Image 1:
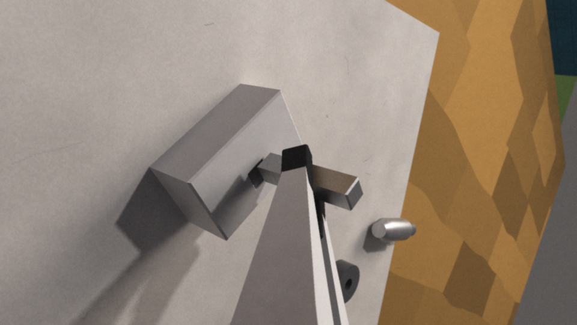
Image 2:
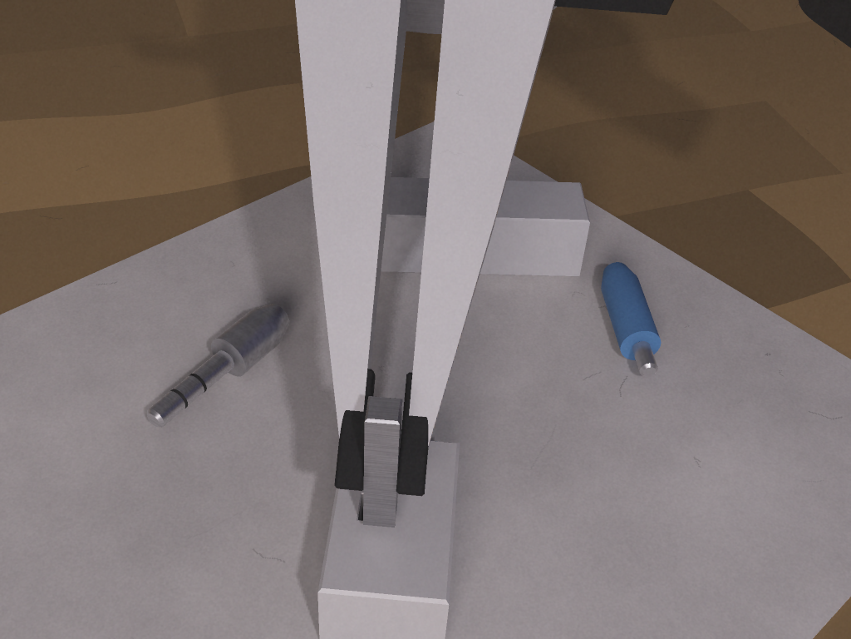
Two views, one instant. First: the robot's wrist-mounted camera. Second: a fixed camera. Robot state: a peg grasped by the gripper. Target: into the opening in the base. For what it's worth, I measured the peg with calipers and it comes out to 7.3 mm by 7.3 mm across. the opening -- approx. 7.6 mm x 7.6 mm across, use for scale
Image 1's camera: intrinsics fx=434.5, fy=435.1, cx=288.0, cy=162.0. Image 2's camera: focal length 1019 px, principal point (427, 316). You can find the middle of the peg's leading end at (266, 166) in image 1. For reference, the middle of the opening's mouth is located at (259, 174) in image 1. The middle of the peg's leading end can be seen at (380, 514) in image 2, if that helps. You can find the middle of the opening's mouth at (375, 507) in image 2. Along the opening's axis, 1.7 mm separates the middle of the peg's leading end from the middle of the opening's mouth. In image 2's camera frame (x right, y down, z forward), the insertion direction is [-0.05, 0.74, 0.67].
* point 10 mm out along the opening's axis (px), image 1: (280, 181)
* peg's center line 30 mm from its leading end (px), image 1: (337, 188)
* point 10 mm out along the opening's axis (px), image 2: (376, 480)
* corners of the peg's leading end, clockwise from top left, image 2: (368, 502), (395, 504), (392, 526), (365, 524)
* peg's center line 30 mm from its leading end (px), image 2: (383, 428)
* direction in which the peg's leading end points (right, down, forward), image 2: [-0.05, 0.74, 0.67]
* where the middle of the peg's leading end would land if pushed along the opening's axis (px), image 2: (380, 519)
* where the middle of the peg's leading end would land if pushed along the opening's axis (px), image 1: (263, 165)

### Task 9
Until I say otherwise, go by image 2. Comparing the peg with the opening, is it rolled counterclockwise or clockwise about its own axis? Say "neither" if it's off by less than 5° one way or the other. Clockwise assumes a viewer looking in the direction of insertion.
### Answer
neither

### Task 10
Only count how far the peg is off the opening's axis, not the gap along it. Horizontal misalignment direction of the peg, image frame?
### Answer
right

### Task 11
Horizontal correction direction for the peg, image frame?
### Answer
left

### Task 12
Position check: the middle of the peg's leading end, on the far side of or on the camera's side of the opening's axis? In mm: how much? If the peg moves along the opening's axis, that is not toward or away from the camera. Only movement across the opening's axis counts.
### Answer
camera's side, 3.2 mm
